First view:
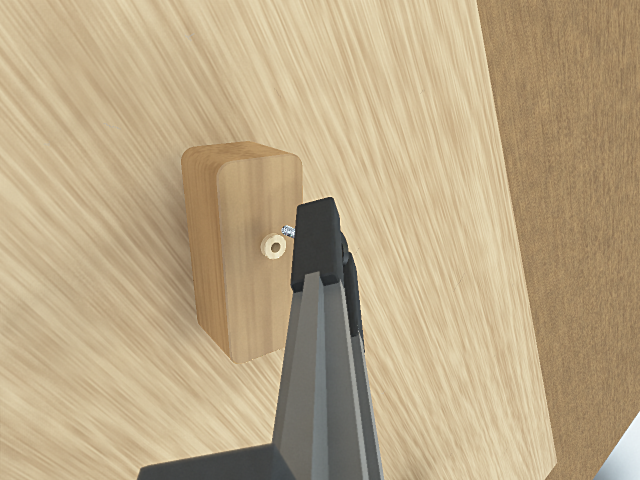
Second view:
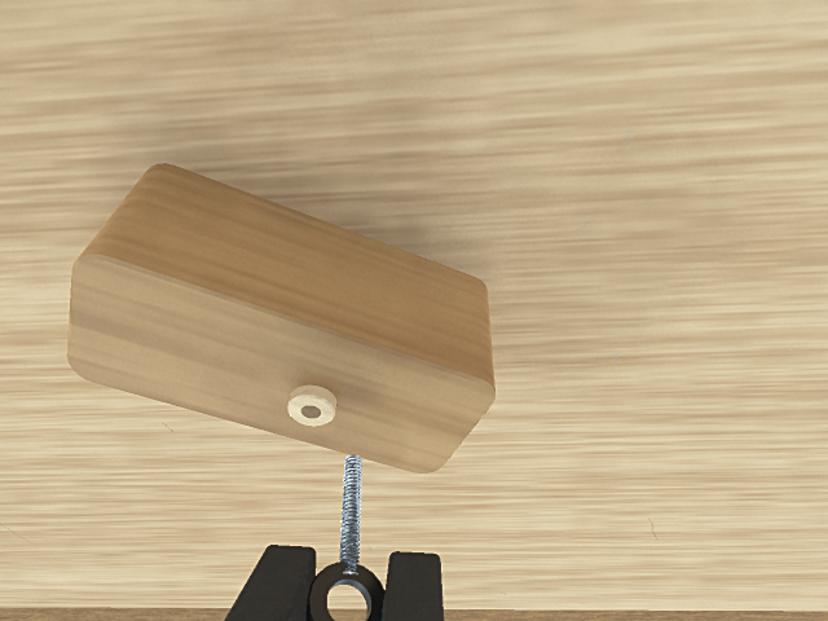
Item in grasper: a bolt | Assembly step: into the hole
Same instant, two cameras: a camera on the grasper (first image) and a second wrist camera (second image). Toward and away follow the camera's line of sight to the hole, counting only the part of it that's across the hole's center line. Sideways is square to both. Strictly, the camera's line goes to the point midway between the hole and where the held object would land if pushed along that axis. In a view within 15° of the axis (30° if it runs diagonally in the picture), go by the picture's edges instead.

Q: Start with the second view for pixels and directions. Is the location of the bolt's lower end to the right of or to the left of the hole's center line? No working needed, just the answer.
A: Right

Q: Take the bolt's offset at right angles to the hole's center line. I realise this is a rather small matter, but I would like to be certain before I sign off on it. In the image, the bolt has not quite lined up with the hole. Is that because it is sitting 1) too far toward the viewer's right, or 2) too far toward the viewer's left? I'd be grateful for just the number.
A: 1

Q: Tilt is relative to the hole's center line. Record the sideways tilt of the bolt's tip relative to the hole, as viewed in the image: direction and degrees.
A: Left, 5°

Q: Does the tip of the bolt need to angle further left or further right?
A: Further right

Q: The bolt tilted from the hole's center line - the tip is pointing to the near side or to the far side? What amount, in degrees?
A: 1° to the near side

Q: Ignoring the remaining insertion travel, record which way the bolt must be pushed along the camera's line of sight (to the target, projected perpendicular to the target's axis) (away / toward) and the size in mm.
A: Toward, 1 mm

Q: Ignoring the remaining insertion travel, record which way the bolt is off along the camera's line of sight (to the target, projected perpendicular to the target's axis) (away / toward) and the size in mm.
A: Away, 1 mm

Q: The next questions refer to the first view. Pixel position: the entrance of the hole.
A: (275, 247)

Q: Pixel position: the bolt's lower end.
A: (285, 229)

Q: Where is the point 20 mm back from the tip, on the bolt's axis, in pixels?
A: (313, 240)

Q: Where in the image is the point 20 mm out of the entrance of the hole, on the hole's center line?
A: (301, 263)

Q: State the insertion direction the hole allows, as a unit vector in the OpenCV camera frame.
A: [-0.59, -0.30, 0.75]

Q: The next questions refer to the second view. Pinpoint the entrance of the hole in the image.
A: (310, 412)

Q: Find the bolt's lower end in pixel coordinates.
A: (353, 458)

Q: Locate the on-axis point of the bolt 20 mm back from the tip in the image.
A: (349, 546)

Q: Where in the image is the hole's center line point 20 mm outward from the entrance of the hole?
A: (294, 487)

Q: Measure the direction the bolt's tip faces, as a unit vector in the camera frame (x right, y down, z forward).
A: [-0.04, -0.68, 0.73]

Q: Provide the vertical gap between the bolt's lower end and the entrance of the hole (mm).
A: 10

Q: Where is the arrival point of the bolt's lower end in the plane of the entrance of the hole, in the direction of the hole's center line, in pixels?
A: (358, 422)

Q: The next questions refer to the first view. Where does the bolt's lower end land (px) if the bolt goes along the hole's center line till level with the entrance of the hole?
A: (272, 223)
